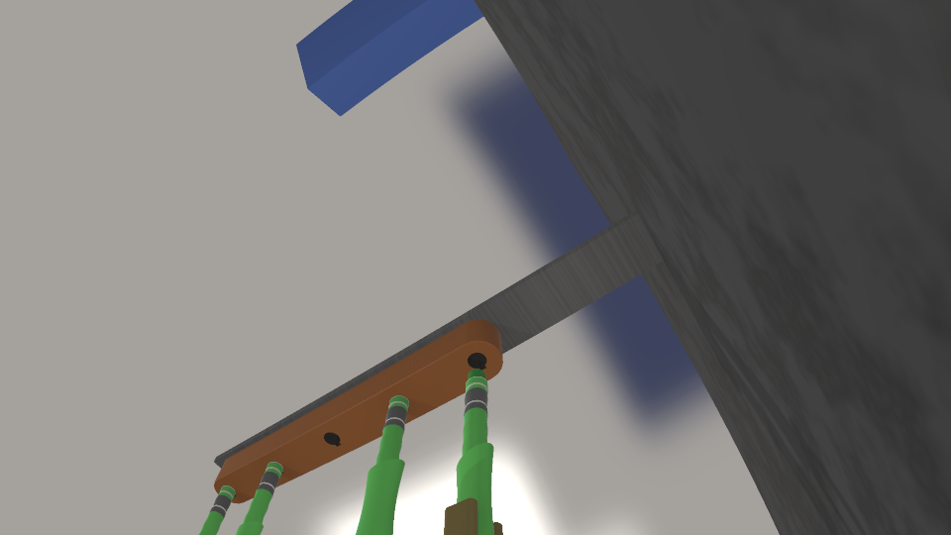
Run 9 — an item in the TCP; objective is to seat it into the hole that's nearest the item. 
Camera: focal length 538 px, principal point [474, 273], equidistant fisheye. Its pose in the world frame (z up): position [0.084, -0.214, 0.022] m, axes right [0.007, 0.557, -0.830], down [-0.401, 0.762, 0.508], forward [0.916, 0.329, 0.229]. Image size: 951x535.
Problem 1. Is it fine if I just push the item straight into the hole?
No. Turn the item 20° clockwise, as seen from its back end. Then guide it straight in.

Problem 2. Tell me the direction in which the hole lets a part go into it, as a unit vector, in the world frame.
[1.00, 0.00, 0.00]

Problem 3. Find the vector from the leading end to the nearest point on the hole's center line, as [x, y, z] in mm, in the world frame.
[0.0, 0.0, -0.1]

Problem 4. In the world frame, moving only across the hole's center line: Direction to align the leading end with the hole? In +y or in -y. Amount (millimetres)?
0.0 mm

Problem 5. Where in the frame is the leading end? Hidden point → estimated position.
[476, 375]

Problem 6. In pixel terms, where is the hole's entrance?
[477, 360]

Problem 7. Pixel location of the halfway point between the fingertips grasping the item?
[474, 516]

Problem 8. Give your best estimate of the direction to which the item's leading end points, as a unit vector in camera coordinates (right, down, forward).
[0.02, -0.39, 0.92]

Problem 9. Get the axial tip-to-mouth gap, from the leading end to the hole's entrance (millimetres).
10.6 mm

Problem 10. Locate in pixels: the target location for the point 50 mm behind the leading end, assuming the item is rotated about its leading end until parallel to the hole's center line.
[476, 467]

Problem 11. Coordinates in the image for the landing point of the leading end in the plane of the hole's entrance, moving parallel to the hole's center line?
[476, 360]

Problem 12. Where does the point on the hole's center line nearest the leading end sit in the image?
[477, 375]
